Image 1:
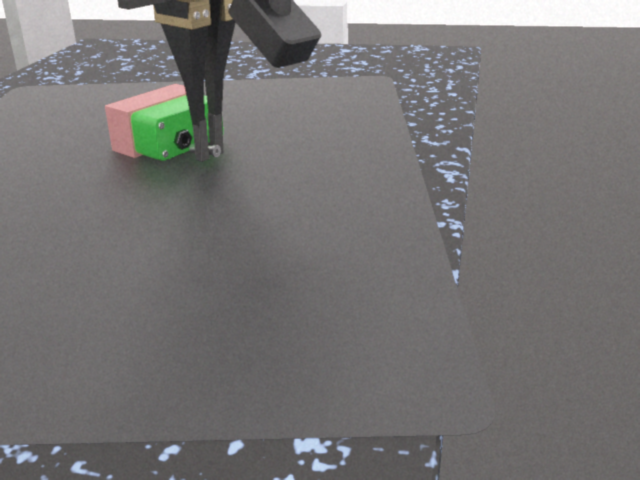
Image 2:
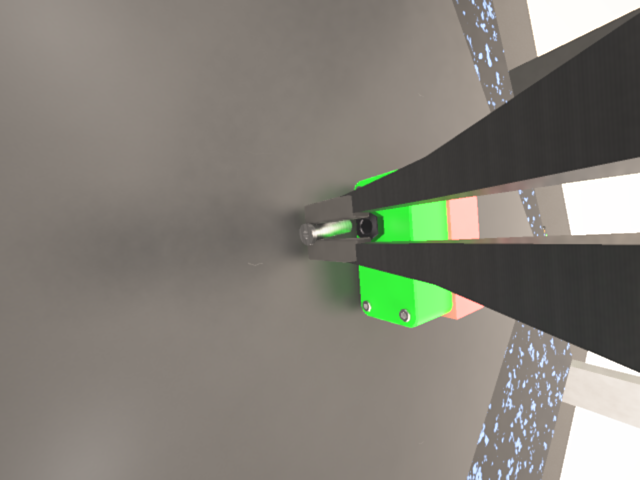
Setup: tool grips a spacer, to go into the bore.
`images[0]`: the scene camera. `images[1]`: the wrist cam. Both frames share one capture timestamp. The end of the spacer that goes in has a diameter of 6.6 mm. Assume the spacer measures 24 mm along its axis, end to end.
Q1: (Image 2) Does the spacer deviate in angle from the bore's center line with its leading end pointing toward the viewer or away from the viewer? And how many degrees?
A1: 5° away

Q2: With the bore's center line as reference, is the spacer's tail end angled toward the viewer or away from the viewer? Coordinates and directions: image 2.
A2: toward

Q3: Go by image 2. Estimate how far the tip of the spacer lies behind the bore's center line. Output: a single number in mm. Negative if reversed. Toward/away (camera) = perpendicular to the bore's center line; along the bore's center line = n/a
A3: 4.6

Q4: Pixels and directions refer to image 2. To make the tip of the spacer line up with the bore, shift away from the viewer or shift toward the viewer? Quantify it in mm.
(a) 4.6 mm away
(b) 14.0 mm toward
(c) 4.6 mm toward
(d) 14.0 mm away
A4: c

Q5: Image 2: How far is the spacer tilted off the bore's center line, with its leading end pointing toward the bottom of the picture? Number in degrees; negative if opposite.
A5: -8
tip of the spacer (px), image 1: (192, 148)
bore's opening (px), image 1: (185, 140)
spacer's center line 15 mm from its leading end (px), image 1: (207, 150)
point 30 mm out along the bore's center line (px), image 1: (212, 148)
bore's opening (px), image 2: (366, 226)
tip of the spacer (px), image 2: (346, 225)
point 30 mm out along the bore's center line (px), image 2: (313, 228)
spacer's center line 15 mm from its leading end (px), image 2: (322, 230)
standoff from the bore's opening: 8.1 mm
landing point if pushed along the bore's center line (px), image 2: (359, 225)
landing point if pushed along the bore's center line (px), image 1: (185, 146)

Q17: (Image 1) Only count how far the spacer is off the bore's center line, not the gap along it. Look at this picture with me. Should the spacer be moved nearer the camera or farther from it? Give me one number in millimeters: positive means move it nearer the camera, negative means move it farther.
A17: +1.4 mm
